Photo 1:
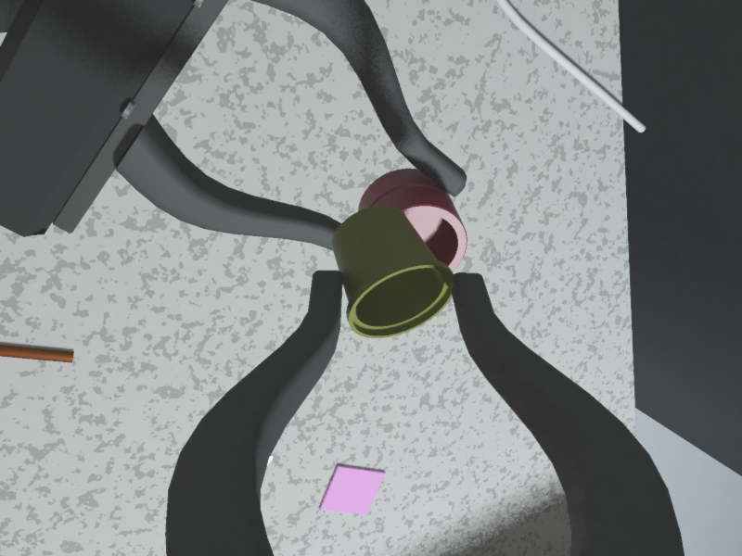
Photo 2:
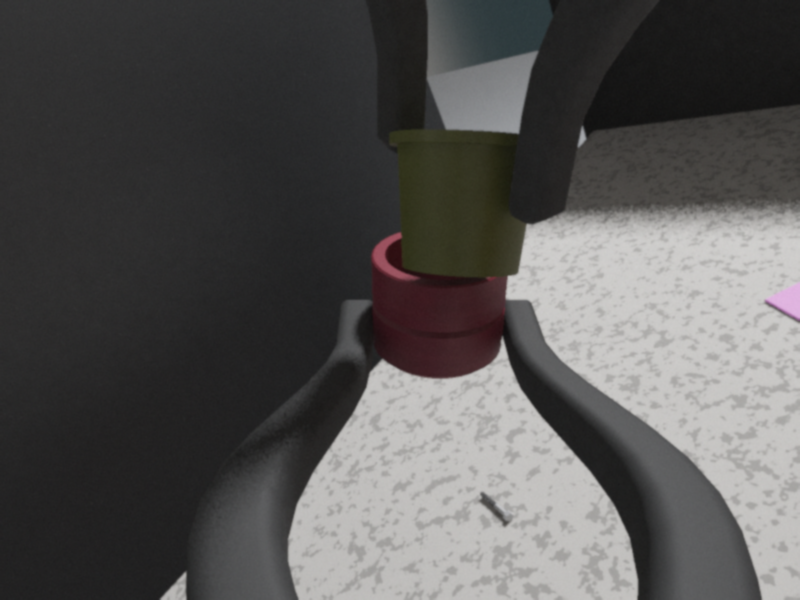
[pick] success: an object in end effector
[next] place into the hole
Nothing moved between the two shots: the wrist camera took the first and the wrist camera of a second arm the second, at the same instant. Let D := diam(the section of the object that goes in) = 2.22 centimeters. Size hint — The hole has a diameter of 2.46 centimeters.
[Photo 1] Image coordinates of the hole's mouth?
(417, 249)

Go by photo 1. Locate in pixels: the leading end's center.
(370, 234)

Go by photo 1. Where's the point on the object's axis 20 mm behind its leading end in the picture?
(396, 290)

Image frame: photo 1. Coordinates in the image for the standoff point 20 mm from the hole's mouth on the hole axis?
(432, 291)

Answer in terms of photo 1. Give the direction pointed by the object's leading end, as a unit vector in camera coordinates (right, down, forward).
[-0.34, -0.75, 0.56]

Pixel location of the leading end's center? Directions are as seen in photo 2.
(460, 268)

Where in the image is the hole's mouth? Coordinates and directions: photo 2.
(440, 254)

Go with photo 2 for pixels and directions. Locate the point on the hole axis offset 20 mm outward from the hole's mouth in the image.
(443, 165)

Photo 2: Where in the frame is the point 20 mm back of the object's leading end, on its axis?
(466, 162)

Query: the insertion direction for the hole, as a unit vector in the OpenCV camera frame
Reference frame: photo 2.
[-0.01, 0.87, 0.49]

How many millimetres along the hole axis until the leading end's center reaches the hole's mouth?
5.4 mm

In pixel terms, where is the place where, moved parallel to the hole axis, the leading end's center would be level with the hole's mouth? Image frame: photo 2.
(458, 293)

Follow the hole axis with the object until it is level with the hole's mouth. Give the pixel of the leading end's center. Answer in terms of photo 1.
(367, 224)

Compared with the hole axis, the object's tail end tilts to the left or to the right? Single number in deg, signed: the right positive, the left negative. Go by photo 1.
+8

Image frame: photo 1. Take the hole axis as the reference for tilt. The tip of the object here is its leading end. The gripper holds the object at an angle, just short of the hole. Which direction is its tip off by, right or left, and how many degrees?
Left, 8 degrees

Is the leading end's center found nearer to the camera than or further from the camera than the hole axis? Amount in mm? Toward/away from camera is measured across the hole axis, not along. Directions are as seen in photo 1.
Nearer, 13.6 mm

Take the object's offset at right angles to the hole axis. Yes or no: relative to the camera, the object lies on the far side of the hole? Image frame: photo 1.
No

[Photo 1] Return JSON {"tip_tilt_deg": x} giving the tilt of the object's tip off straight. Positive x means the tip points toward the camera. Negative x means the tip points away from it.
{"tip_tilt_deg": 18}

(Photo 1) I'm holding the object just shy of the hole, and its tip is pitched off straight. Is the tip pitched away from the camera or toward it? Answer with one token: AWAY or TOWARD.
TOWARD

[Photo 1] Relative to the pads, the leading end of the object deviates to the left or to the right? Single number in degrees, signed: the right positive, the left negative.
-20

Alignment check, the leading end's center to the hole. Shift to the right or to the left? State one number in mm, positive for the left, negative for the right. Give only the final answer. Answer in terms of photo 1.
-11.8

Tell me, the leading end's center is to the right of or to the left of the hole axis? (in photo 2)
Right

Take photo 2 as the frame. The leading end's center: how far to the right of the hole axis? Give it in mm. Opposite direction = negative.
+4.2

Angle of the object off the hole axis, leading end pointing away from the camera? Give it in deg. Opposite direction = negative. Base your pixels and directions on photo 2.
-19

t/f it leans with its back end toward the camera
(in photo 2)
false
